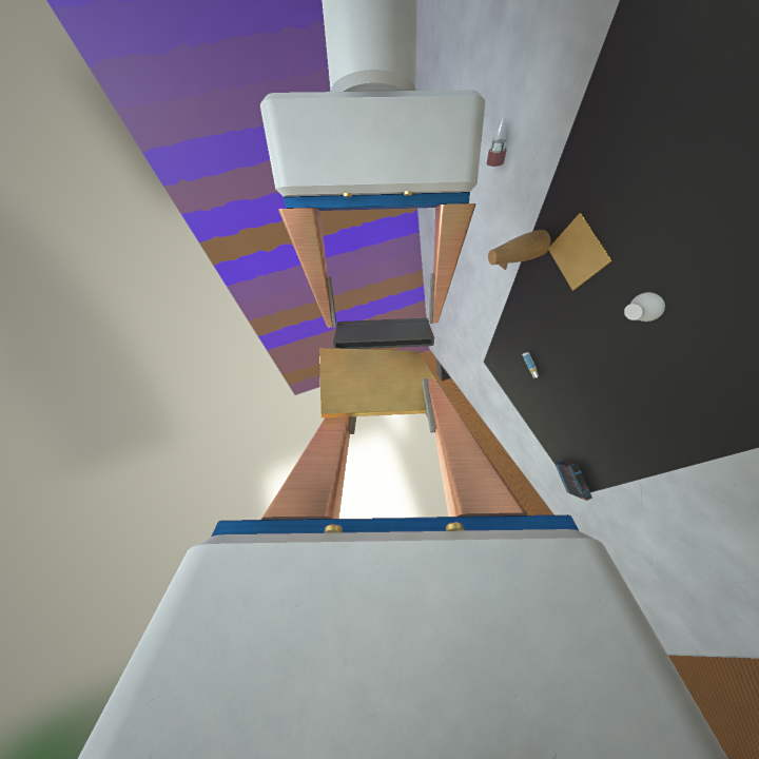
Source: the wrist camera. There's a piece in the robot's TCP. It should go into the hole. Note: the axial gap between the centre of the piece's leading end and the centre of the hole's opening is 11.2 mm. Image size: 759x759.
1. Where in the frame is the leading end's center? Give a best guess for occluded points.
(371, 351)
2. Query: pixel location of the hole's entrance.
(384, 343)
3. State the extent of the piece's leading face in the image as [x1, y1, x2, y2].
[319, 347, 418, 354]
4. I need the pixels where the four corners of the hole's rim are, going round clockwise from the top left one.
(335, 343), (432, 339), (431, 344), (336, 348)
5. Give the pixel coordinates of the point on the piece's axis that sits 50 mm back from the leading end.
(388, 405)
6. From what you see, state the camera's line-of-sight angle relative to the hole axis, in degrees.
31°
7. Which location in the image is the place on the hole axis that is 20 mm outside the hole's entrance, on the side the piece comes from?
(385, 360)
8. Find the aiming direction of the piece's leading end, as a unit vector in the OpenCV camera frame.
[-0.22, -0.59, 0.78]
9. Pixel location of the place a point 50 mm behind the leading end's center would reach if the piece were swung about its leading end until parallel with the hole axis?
(370, 407)
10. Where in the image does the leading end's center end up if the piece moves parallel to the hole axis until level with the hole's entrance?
(371, 342)
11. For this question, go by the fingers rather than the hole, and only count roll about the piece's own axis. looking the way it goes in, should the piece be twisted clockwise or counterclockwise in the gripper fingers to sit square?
counterclockwise
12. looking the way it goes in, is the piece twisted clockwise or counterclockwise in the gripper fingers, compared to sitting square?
clockwise
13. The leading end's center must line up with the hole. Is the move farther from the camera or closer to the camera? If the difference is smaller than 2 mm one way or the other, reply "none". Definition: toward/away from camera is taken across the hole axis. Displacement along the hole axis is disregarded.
none
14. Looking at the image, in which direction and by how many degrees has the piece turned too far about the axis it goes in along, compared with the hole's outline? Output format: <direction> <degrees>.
clockwise 11
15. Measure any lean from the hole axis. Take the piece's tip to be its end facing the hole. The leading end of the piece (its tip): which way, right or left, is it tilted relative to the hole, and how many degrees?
Left, 10°
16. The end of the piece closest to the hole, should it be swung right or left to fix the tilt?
It should be swung right.
